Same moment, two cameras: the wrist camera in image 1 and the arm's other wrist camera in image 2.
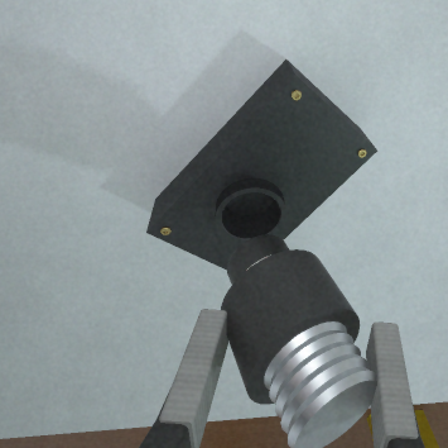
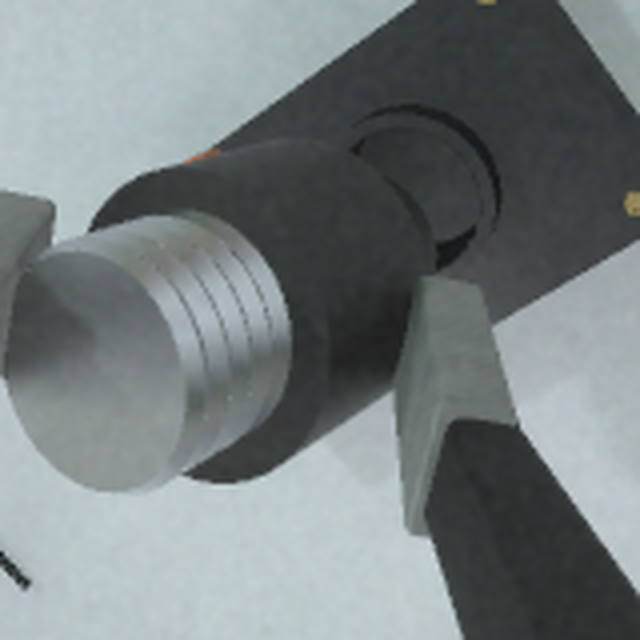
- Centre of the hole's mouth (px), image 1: x=251, y=217
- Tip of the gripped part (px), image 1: x=257, y=258
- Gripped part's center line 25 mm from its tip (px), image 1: x=285, y=313
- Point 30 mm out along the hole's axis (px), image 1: x=257, y=271
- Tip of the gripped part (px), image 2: x=367, y=248
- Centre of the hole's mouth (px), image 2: x=403, y=202
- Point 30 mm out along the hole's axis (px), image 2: x=358, y=263
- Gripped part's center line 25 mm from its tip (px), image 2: x=269, y=291
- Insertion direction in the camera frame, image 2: [0.26, -0.17, 0.95]
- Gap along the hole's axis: 23.7 mm
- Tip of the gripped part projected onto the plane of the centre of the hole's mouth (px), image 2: x=402, y=202
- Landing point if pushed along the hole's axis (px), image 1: x=252, y=217

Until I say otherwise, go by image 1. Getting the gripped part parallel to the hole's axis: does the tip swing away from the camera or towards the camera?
Away

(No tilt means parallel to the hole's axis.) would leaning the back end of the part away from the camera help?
no

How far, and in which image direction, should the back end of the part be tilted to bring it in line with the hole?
16° to the left

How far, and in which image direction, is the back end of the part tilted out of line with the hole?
16° to the right

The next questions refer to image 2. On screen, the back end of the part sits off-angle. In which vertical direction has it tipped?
Up

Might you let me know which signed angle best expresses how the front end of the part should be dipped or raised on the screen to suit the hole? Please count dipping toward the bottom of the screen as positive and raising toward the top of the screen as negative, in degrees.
-4°
